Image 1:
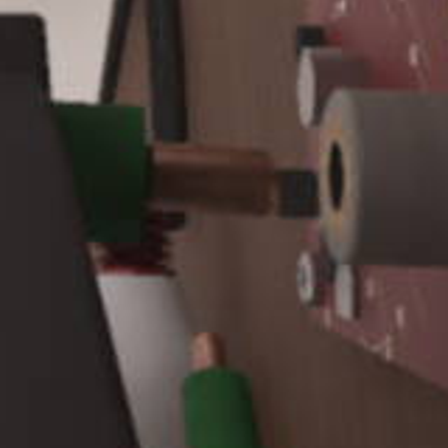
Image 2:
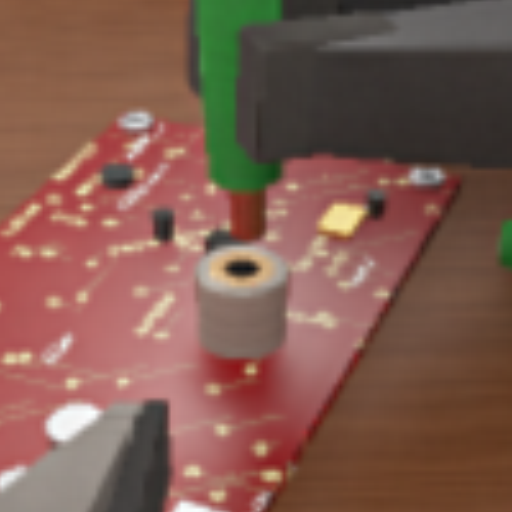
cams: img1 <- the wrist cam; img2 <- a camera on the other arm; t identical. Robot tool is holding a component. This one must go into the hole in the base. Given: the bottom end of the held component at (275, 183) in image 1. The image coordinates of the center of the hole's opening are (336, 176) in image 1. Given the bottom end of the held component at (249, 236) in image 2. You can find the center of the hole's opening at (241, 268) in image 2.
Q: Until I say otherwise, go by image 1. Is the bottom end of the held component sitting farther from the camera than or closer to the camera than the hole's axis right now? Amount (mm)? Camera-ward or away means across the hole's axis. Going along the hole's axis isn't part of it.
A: 1.1 mm closer
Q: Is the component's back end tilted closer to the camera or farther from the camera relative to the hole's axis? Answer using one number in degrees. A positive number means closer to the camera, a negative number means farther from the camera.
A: -2
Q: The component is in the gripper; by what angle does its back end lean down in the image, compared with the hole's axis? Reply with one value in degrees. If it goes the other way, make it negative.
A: -2
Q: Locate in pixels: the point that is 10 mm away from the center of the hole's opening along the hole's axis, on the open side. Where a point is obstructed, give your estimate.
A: (215, 172)
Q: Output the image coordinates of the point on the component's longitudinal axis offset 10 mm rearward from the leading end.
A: (153, 175)
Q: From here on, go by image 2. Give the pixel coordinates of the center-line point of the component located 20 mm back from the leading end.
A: (243, 116)
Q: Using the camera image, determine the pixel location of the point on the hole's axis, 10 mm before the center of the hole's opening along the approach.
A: (242, 211)
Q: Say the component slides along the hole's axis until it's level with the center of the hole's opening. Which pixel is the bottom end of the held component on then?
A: (249, 265)
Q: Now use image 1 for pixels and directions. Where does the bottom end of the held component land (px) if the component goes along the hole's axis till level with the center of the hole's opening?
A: (339, 185)
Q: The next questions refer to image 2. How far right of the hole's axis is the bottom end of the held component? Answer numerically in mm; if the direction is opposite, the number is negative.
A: +1.1
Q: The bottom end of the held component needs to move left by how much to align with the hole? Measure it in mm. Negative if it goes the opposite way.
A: +1.1
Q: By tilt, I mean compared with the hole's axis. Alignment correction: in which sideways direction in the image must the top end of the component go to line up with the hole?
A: Right
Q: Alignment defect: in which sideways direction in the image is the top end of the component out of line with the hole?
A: Left
